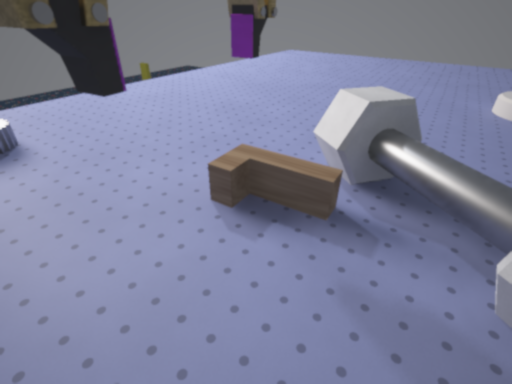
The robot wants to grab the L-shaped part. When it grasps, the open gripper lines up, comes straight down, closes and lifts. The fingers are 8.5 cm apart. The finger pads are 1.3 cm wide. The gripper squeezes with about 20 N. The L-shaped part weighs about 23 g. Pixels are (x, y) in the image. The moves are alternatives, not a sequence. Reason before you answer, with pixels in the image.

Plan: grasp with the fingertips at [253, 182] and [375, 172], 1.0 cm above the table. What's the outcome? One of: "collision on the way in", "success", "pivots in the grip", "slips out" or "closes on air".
Way in: a finger hits the dumbbell at [391, 100].
Answer: collision on the way in

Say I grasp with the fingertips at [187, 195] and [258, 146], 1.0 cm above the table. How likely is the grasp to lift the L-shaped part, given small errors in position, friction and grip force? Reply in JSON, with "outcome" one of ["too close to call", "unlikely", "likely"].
Way in: clear.
The fingers overlap it by 1.6 cm from their tips.
They only catch its edge, so the first finger pushes it aside.
Answer: {"outcome": "unlikely"}

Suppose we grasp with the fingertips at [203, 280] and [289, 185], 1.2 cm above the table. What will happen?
Way in: a finger hits the L-shaped part at [281, 162].
Answer: A finger hits the L-shaped part on the way in.

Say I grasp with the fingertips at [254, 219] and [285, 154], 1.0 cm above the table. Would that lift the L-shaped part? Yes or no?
Way in: clear.
The fingers overlap it by 1.6 cm from their tips.
Width at the pads: 2.0 cm
Once gripped, the pads press on it head-on.
Weight: about 23 g
Center of mass: [269, 179], 0.4 cm horizontally from the middle of where it's gripped
The pads can hold that.
Answer: Yes

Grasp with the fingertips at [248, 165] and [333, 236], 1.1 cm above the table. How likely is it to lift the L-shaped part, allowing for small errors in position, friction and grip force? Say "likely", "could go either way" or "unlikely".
Way in: a finger hits the L-shaped part at [239, 148].
Answer: unlikely
